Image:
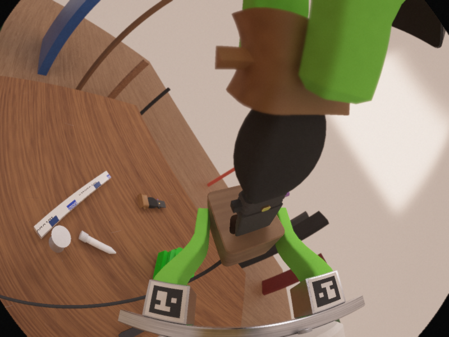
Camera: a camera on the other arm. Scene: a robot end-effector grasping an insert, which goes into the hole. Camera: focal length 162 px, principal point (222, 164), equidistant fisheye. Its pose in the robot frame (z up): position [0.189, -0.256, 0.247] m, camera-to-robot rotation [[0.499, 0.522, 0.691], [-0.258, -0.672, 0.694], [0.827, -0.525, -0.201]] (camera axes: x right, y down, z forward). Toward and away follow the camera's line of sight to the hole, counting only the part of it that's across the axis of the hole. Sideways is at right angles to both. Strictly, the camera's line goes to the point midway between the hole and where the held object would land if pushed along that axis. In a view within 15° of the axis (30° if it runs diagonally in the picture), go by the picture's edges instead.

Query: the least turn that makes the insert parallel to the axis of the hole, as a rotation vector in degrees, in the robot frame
[0, 0, 0]

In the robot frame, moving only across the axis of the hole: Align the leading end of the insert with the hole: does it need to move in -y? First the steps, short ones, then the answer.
Move right ≈ -2.3 mm, along [0.43, -0.65, 0.63]
Move away from the camera ≈ 2.3 mm, along [0.37, 0.76, 0.54]
y: -2.3 × -0.65 + 2.3 × 0.76 = 3.2 mm
Answer: no

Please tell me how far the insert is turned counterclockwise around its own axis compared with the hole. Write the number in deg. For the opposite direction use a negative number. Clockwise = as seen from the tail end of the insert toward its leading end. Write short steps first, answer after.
Across its leading end, its midline runs from (247, 218) to (253, 231)
Matched to the hole, that would run from (247, 218) to (253, 231)
So it's rolled about 0°
Answer: 0

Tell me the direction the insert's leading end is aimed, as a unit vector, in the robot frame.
[0.82, 0.00, -0.57]

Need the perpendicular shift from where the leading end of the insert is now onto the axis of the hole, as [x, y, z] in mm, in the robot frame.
[-0.2, 3.3, -0.2]

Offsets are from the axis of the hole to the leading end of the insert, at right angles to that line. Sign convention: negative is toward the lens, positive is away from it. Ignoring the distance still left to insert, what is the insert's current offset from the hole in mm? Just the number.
-2.3

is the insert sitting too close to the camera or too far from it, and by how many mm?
too close to the camera, 2.3 mm

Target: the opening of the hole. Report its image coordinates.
(246, 220)

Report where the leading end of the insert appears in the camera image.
(250, 224)

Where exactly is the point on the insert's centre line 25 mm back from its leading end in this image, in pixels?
(264, 193)

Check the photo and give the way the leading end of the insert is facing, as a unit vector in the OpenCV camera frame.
[-0.06, 0.73, 0.68]

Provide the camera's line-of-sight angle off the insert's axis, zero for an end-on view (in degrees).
28

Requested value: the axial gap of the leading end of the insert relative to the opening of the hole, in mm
1.6

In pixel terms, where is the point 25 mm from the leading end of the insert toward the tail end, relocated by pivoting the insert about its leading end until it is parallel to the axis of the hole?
(264, 193)

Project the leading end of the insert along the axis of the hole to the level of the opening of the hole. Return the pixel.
(249, 226)
